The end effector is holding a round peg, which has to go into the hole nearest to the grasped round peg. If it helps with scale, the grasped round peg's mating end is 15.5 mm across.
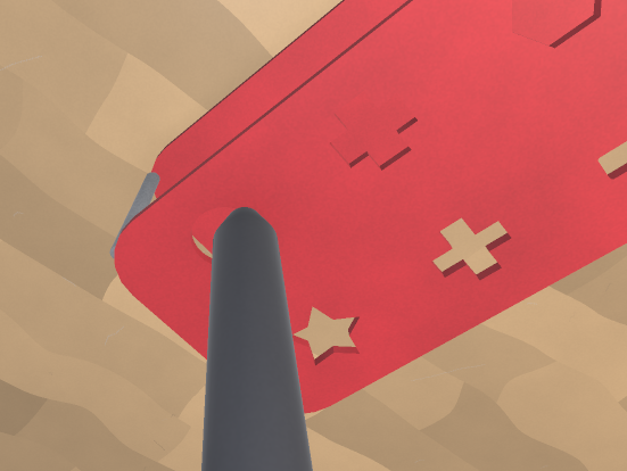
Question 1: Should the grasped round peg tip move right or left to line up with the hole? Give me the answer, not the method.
left
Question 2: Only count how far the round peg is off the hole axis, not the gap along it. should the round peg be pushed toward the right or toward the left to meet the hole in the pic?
toward the left
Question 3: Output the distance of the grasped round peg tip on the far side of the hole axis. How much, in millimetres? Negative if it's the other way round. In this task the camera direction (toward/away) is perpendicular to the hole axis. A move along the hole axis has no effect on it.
-5.9
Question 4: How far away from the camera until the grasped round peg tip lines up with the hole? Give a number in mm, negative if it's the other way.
5.9
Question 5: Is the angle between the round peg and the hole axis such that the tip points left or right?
left
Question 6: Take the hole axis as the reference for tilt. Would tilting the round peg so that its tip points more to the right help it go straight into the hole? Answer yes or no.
yes
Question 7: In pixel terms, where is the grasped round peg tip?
(244, 221)
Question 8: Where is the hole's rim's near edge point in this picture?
(228, 207)
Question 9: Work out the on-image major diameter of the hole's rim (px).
71 px
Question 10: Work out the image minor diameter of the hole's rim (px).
59 px
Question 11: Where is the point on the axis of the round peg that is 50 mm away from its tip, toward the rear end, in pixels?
(252, 387)
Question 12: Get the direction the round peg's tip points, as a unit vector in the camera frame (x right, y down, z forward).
[-0.03, -0.39, 0.92]
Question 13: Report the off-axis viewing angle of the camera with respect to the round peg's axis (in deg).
33 degrees
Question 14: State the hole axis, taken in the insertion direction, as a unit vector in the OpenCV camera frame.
[0.04, -0.39, 0.92]
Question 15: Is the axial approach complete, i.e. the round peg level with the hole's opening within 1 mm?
yes
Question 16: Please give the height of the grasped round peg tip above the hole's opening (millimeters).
0.5 mm
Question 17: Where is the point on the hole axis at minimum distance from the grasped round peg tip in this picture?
(225, 238)
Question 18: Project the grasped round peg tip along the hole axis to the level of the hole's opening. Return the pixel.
(244, 220)
